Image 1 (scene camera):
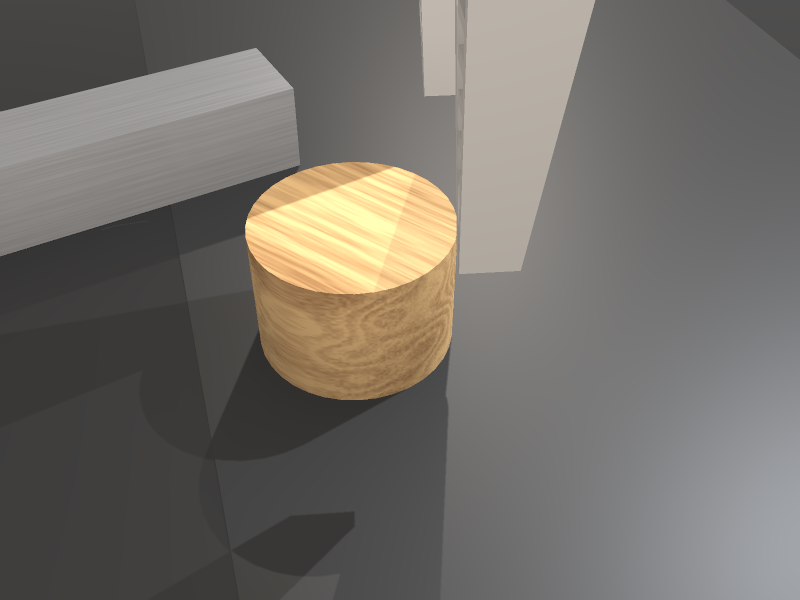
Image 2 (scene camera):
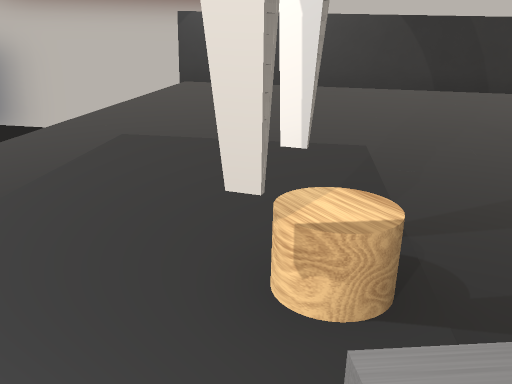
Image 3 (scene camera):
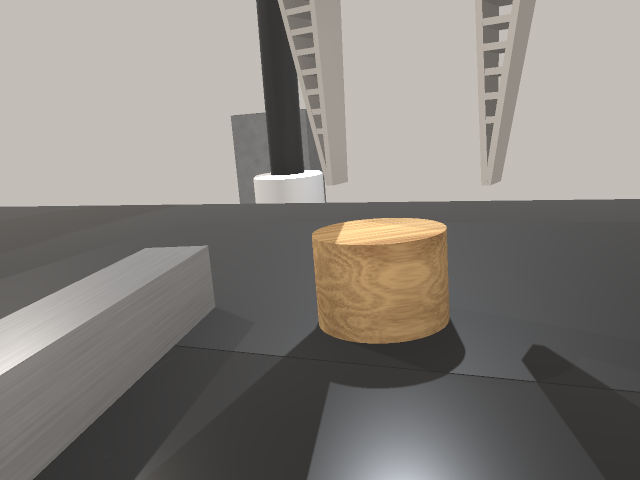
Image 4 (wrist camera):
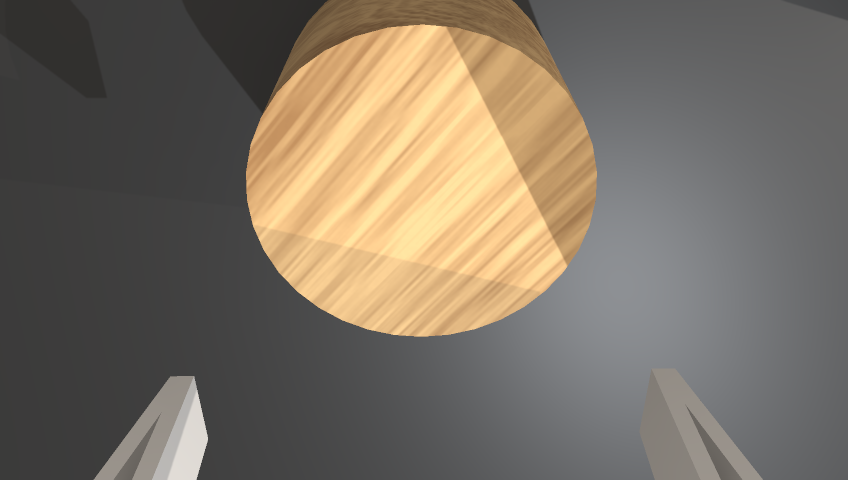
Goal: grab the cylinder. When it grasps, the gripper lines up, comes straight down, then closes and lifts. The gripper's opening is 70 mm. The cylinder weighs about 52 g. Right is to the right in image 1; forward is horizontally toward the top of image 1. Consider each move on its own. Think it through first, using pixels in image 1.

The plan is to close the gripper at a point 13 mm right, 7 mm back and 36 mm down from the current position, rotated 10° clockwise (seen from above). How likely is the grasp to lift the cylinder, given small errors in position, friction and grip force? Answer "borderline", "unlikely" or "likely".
Open fingertips: (507, 394) and (507, 215)
Their height above the table: 17 mm
Way in: clear.
Between the pads: nothing. They close 8 mm to the side of it.
Answer: unlikely

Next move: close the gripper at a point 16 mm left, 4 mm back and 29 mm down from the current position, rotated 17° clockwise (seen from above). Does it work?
Open fingertips: (369, 365) and (428, 193)
Their height above the table: 23 mm
Way in: clear.
The fingers overlap it by 14 mm from their tips.
Width at the pads: 52 mm
Once gripped, the pads press on it about 10° from head-on.
Weight: about 52 g
Center of mass: (354, 277), 13 mm horizontally from the middle of where it's gripped
The pads can hold that.
Answer: Yes

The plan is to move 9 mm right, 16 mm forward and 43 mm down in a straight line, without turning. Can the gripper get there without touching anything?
Path of the gripper's tip: (466, 168) to (485, 261)
Height above the table: 53 mm to 10 mm
Nothing is in the way.
Answer: Yes

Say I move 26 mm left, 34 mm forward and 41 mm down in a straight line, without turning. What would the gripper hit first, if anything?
Path of the gripper's tip: (466, 168) to (367, 216)
Height above the table: 53 mm to 12 mm
After 22 mm, a finger hits the cylinder at (410, 276).
Answer: The cylinder

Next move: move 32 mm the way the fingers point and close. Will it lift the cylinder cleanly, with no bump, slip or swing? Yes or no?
Open fingertips: (444, 190) and (478, 362)
Their height above the table: 21 mm
Way in: clear.
The fingers overlap it by 17 mm from their tips.
They meet a corner or a slope.
That's too steep for friction to hold.
Answer: No

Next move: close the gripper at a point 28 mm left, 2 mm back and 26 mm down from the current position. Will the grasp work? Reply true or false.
Open fingertips: (348, 177) and (359, 350)
Their height above the table: 27 mm
Way in: clear.
The fingers overlap it by 11 mm from their tips.
Width at the pads: 53 mm
Once gripped, the pads press on it head-on.
Weight: about 52 g
Center of mass: (354, 277), 0 mm horizontally from the middle of where it's gripped
The pads can hold that.
Answer: true
